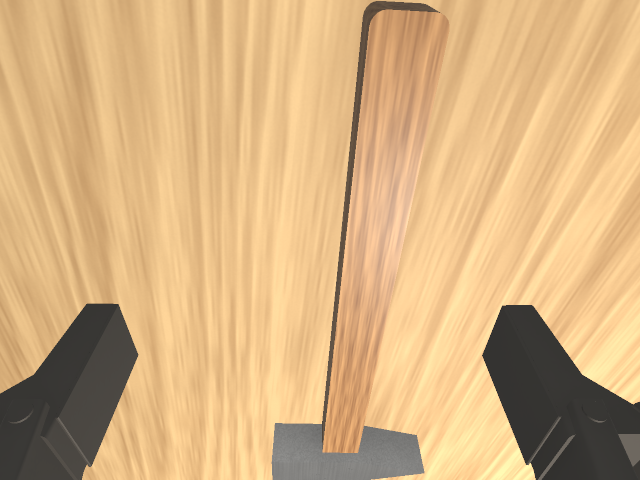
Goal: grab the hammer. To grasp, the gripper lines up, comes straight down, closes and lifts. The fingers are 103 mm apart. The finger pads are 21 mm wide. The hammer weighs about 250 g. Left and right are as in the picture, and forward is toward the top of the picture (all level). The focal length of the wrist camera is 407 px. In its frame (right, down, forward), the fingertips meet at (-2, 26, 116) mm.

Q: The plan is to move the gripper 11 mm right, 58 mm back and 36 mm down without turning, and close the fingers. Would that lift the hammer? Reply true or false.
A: true

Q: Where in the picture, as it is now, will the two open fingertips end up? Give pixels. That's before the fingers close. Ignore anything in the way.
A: (222, 354) and (455, 354)

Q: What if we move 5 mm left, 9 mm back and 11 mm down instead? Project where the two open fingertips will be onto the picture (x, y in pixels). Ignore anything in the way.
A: (133, 324) and (455, 324)

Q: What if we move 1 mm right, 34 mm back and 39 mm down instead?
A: (189, 313) and (440, 314)
